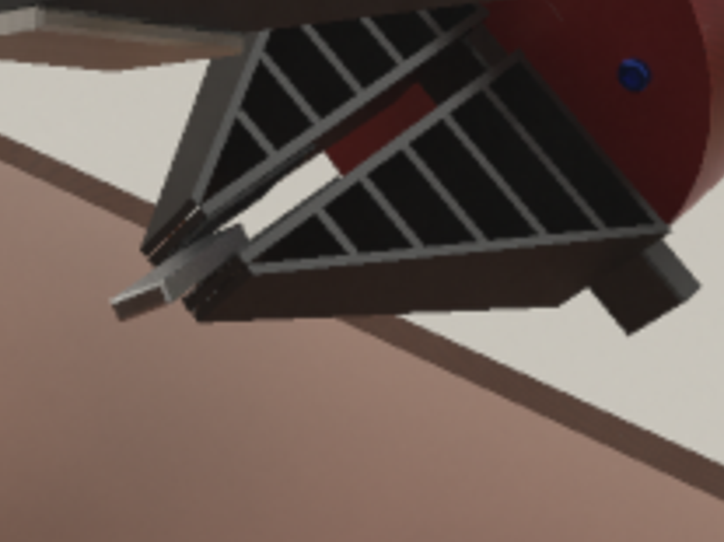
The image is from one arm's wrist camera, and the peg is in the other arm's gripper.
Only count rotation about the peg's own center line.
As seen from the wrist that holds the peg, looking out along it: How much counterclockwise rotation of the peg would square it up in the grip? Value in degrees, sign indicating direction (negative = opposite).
-18
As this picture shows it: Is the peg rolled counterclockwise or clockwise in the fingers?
clockwise
